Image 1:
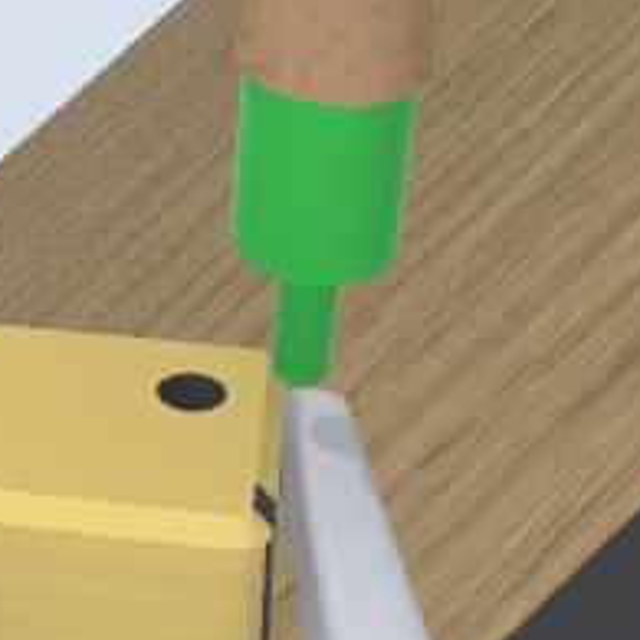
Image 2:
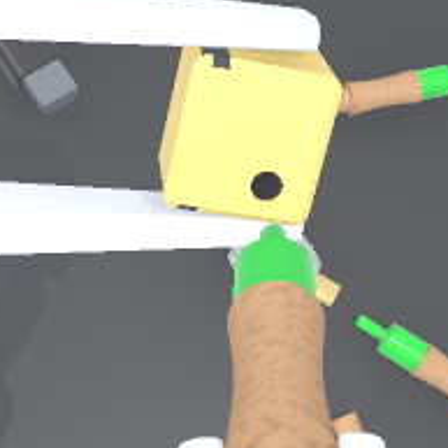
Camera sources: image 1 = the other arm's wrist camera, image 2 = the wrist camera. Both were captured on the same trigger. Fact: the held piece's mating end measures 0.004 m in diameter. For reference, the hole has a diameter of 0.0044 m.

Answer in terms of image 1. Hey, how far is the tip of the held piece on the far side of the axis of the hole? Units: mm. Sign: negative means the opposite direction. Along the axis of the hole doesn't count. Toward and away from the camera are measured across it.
2.2
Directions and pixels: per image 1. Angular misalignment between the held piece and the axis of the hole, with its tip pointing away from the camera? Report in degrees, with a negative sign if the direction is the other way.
8
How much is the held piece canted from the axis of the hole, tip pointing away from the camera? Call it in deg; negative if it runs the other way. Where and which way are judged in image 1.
8
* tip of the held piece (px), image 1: (300,367)
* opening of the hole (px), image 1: (191,391)
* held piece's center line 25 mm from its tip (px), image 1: (334,40)
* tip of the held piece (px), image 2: (273,235)
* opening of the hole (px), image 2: (266,186)
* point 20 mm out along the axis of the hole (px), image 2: (289,249)
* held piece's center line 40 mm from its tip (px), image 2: (279,400)
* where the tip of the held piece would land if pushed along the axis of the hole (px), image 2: (272,232)
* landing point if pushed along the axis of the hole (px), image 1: (299,382)
